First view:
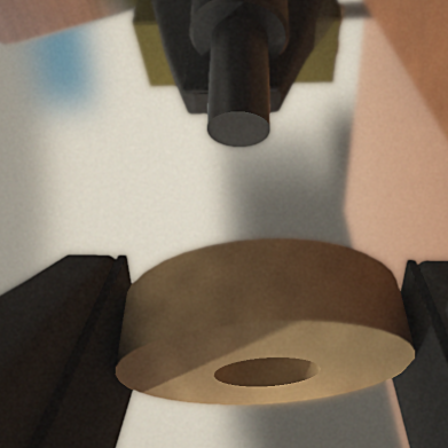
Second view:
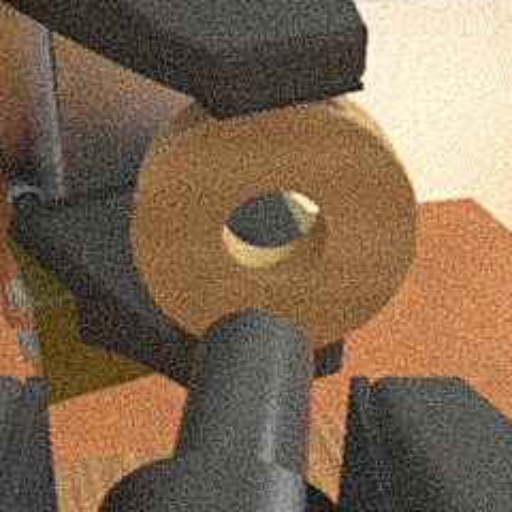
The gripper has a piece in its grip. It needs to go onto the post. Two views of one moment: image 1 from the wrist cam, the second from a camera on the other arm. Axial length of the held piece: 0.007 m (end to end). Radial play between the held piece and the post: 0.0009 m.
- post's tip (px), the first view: (238, 130)
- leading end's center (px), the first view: (264, 302)
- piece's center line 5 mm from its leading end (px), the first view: (266, 352)
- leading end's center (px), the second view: (274, 238)
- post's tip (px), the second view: (255, 357)
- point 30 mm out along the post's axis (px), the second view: (282, 172)
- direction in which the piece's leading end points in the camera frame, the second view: [-0.01, 0.44, -0.90]
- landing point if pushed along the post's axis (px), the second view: (253, 388)
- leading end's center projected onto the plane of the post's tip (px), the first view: (260, 130)
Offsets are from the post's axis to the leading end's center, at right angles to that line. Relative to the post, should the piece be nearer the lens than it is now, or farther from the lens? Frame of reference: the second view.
Nearer
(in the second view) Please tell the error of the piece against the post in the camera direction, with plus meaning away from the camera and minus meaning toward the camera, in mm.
+3 mm
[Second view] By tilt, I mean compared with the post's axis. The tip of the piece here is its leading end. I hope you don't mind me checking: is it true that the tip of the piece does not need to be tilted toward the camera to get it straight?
Yes
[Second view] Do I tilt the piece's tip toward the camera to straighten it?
No.
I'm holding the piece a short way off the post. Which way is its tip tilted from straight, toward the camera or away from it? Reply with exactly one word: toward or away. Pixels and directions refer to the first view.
away
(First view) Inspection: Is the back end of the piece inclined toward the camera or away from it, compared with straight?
The back end is inclined 9° toward the camera.
